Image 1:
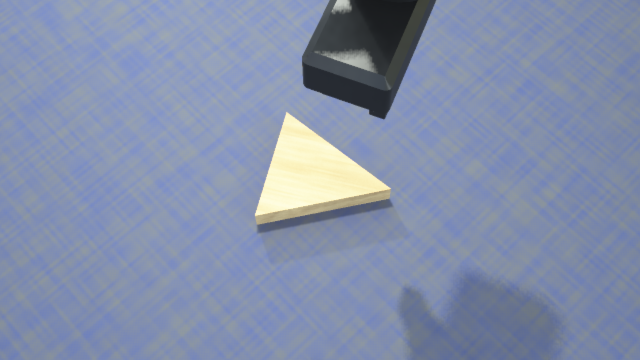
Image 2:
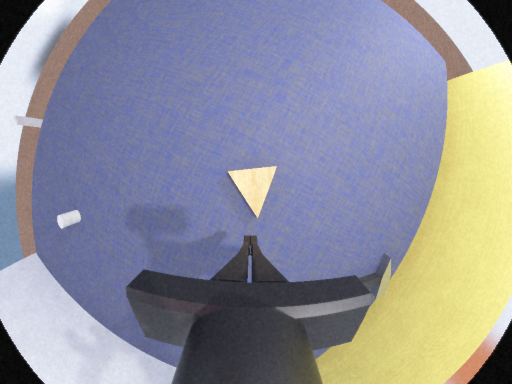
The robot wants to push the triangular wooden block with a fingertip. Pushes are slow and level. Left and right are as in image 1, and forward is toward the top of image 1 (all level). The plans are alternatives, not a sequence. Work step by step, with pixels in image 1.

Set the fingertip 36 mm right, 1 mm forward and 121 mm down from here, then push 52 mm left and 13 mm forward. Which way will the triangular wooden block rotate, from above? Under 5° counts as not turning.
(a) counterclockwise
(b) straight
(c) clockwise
Center of mass: [310, 176]
Path: [426, 201] to [344, 183]
The line of the push goes through the center of mass.
That leaves almost no lever to turn it.
Answer: b

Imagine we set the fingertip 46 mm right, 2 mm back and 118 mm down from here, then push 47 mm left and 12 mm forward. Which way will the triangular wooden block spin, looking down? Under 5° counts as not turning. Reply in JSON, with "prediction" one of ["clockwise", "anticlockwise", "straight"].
Center of mass: [310, 176]
Path: [443, 203] to [369, 187]
The line of the push goes through the center of mass.
That leaves almost no lever to turn it.
Answer: {"prediction": "straight"}
